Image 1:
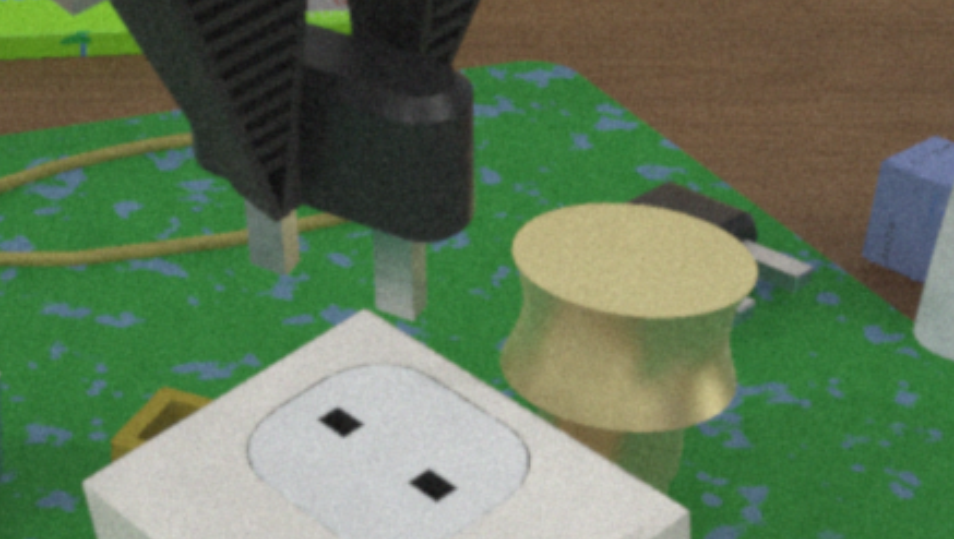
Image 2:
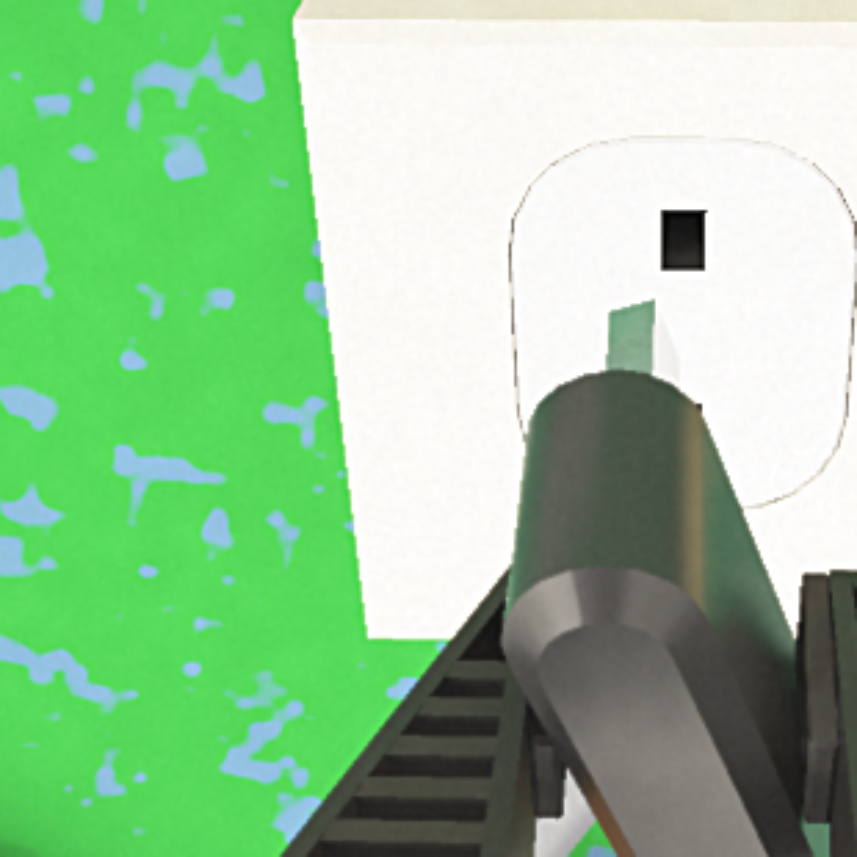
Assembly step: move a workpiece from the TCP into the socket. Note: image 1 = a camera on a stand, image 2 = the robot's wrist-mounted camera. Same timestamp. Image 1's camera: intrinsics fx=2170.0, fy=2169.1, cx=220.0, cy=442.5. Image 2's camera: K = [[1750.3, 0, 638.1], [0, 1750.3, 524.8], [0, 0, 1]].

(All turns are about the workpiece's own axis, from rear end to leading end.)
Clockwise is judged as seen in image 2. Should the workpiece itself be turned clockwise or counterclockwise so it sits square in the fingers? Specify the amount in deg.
Clockwise, 18.8°
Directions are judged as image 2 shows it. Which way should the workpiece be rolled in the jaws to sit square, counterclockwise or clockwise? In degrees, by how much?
Clockwise, 18.8°
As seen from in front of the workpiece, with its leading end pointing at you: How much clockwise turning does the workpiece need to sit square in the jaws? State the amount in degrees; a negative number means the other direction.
-18.8
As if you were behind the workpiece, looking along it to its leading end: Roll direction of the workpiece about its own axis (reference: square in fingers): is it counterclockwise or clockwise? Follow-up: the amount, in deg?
Counterclockwise, 18.8°
